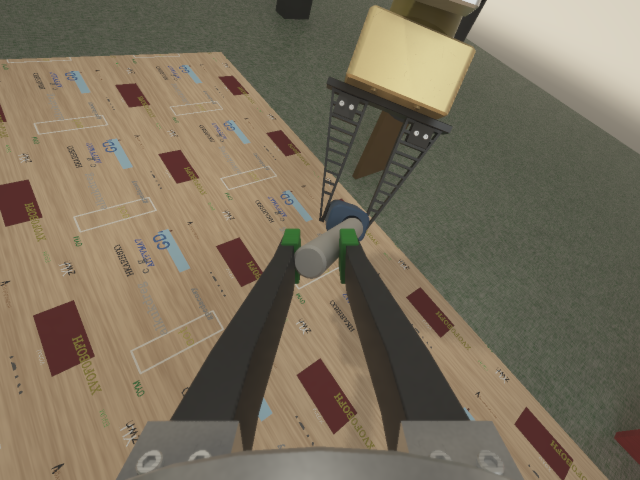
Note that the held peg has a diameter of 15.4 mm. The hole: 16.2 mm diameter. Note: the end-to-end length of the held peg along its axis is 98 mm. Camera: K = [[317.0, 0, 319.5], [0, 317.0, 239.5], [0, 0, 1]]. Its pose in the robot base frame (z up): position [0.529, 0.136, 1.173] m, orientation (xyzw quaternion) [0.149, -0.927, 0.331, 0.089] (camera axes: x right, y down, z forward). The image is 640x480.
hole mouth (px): (351, 226)
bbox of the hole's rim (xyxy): [340, 215, 362, 236]
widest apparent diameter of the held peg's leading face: 18 px
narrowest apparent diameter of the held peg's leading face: 17 px
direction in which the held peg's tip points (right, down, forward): [0.29, -0.19, 0.94]
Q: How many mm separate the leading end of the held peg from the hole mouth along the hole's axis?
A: Unclear when looking along the axis: probably 0 to 20 mm. A side view would help.
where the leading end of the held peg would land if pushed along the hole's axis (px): (351, 226)
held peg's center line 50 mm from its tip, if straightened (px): (361, 241)
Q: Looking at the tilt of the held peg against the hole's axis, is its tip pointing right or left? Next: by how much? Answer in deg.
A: right, 17.1°
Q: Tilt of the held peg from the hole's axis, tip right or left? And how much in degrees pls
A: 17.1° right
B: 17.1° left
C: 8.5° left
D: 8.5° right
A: A
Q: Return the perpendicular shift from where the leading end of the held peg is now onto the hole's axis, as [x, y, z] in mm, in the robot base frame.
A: [0.0, -0.1, 0.1]
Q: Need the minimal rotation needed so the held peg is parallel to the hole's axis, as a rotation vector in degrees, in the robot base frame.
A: [6, -10, 12]
